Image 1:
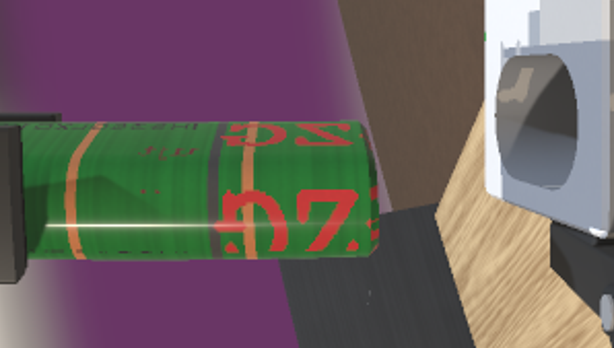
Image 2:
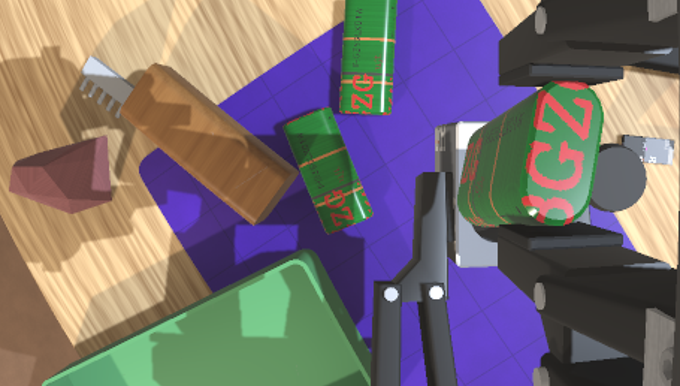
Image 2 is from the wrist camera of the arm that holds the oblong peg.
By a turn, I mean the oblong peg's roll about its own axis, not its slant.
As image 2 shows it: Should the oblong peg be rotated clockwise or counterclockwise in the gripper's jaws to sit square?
Counterclockwise
